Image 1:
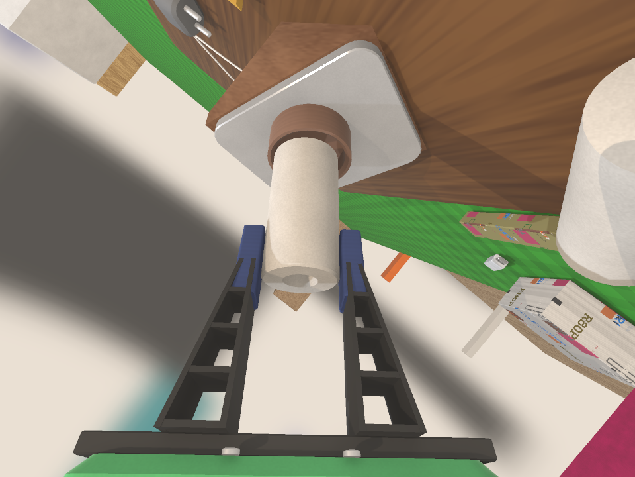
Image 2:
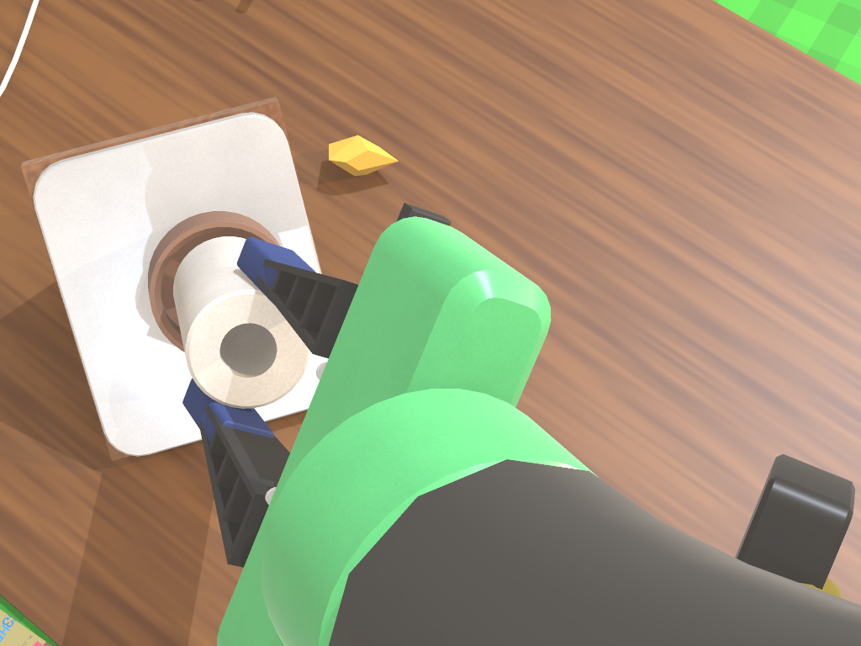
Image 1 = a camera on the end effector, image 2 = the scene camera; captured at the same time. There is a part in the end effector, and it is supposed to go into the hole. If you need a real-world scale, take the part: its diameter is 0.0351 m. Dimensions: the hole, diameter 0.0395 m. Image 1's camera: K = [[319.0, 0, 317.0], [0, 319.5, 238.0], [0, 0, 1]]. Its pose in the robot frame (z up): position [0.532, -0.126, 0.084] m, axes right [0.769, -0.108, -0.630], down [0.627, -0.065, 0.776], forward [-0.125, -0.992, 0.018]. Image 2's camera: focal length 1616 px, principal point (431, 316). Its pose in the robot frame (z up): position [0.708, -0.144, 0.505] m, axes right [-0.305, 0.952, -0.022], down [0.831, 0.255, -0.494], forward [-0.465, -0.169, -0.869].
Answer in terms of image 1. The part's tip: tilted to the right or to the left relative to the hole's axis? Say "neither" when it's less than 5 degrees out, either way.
neither

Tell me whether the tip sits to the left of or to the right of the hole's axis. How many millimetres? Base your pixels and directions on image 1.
Left, 1.9 mm

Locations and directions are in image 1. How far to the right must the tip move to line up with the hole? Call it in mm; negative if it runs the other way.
1.9

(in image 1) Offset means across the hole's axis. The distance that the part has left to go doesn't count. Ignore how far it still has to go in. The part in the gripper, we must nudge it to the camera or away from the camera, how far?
Away from the camera, 1.0 mm.

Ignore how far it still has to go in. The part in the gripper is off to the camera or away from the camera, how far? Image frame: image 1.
To the camera, 1.0 mm.
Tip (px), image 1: (306, 161)
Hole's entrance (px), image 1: (309, 160)
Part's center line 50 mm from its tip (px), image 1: (302, 241)
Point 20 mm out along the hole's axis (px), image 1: (308, 189)
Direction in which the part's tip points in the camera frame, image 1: [0.02, -0.88, 0.48]
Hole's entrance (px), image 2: (222, 292)
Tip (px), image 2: (228, 289)
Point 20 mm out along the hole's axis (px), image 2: (227, 308)
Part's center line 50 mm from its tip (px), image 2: (242, 331)
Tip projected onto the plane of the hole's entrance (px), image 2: (227, 288)
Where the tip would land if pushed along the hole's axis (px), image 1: (306, 159)

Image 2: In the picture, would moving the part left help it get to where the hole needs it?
Yes

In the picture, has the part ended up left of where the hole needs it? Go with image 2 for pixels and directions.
No
